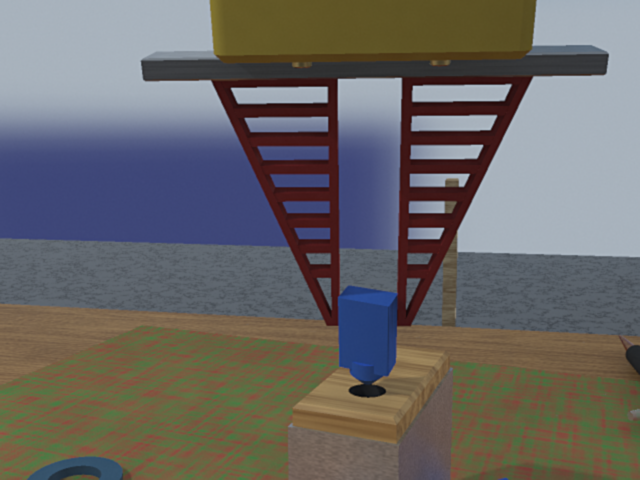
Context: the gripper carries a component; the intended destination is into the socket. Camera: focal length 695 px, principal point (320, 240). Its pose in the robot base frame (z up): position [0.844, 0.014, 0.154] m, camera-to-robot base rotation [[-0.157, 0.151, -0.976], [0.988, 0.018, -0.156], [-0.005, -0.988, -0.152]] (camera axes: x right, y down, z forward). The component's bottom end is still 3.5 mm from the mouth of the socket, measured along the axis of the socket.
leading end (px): (367, 380)
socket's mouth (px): (367, 390)
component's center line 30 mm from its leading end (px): (368, 296)
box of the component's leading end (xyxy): [360, 375, 375, 384]
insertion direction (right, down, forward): [0.01, 0.99, 0.15]
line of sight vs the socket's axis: 69°
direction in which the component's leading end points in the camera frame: [0.02, 0.92, 0.38]
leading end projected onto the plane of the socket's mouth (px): (367, 390)
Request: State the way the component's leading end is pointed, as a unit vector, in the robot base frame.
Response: [-0.24, -0.02, -0.97]
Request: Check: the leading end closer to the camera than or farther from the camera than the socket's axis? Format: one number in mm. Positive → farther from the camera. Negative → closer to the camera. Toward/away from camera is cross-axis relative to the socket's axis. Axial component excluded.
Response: 0.0
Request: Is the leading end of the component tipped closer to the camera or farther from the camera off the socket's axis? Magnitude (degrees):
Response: farther, 14°
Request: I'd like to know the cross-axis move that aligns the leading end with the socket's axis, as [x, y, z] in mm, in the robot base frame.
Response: [0.0, -0.1, 0.0]
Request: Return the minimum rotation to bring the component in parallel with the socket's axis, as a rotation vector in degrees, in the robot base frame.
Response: [1, -14, 0]
